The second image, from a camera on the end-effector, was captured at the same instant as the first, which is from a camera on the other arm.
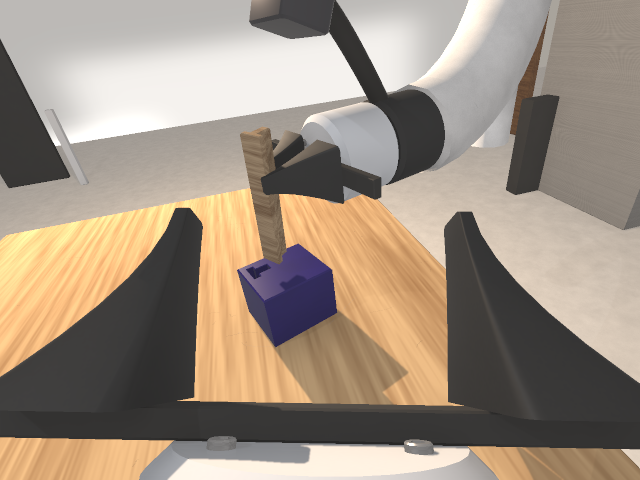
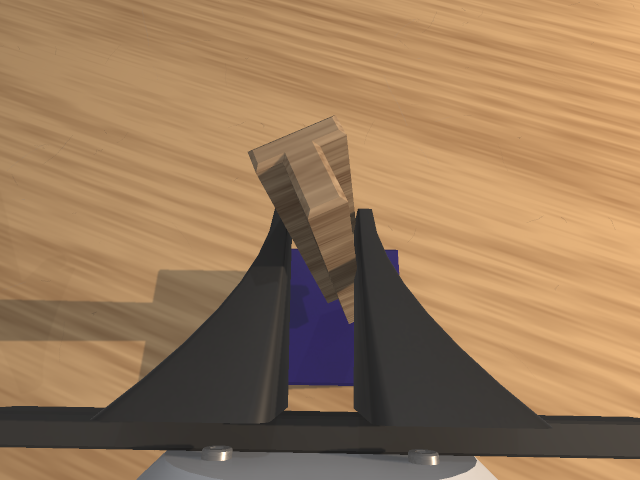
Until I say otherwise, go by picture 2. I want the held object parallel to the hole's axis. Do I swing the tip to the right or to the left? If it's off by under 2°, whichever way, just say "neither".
Left
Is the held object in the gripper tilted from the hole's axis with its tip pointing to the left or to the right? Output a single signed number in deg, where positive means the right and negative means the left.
8
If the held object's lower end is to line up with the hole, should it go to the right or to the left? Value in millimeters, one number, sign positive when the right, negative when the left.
10
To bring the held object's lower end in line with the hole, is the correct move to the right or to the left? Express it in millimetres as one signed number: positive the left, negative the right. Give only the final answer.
-10
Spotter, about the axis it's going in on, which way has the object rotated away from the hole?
Counterclockwise
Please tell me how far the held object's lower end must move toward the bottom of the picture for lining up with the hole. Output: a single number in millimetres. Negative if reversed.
-14
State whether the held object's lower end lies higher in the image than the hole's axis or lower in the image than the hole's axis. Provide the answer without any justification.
Lower
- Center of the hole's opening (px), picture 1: (259, 269)
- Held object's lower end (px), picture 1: (277, 256)
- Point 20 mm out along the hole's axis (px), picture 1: (254, 249)
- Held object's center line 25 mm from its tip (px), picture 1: (273, 230)
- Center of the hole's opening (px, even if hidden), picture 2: (368, 278)
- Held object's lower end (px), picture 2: (348, 303)
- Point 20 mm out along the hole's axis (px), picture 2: (374, 265)
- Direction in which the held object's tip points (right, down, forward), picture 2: [0.13, 0.37, 0.92]
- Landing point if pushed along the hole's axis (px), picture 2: (346, 308)
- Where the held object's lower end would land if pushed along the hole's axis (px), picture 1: (280, 268)
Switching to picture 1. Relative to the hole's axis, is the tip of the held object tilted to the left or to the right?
Left
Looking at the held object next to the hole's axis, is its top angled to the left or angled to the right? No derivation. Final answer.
Right
